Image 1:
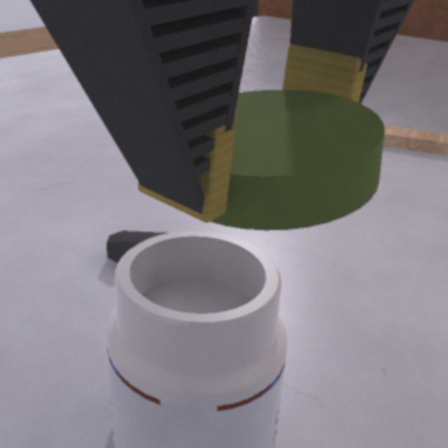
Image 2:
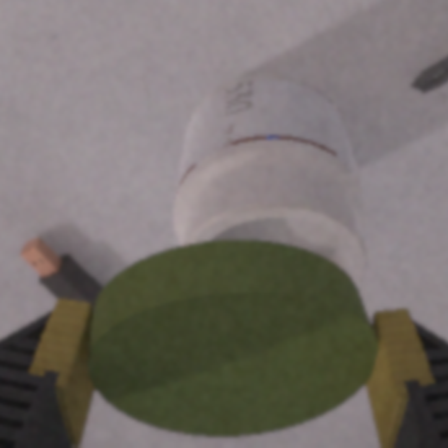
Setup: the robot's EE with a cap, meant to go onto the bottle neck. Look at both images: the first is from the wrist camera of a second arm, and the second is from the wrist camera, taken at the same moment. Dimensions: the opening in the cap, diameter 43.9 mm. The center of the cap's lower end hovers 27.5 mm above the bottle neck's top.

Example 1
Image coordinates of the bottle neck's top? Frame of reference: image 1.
[196, 270]
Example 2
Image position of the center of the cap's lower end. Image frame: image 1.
[267, 174]
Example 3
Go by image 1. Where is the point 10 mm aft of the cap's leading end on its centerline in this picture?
[267, 135]
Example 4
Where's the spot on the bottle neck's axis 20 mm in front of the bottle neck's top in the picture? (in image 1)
[198, 201]
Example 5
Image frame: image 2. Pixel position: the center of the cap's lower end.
[229, 325]
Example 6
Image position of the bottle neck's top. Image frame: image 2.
[274, 272]
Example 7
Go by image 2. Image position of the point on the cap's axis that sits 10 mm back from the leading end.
[234, 367]
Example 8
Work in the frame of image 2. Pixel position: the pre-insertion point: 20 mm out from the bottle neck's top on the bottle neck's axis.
[278, 336]
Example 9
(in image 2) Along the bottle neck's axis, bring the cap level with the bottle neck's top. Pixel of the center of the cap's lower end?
[231, 233]
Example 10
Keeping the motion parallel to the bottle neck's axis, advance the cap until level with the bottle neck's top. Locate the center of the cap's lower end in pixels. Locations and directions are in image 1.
[258, 273]
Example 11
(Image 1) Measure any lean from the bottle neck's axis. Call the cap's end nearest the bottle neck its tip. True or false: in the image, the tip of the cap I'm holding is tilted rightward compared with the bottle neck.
True
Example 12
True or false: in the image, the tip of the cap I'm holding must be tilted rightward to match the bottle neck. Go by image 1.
False
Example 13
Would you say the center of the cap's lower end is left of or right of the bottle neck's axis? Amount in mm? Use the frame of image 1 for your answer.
16 mm right
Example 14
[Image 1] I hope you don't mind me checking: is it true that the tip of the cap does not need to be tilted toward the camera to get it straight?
No
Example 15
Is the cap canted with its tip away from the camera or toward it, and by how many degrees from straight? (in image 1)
Tip away from the camera, 3.6°
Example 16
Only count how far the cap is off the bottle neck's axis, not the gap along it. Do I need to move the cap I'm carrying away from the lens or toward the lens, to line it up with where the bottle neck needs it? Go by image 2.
I need to move it away from the lens.
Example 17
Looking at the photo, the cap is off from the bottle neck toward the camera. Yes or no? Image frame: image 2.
Yes
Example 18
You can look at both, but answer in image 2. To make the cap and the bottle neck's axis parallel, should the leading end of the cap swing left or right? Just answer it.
Right
